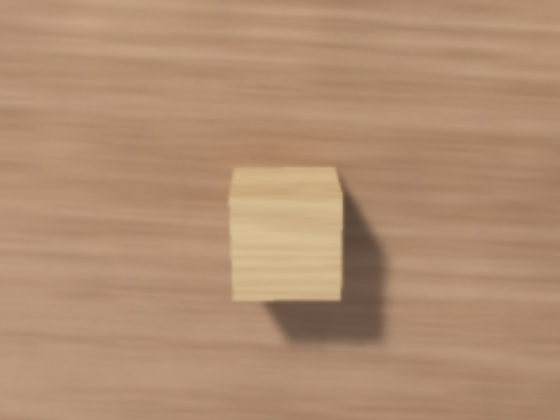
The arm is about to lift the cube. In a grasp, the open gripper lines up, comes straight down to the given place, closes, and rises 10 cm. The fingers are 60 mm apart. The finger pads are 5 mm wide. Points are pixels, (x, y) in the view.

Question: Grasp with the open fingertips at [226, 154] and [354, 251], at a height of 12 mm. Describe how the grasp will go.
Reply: It slips out as the fingers close.
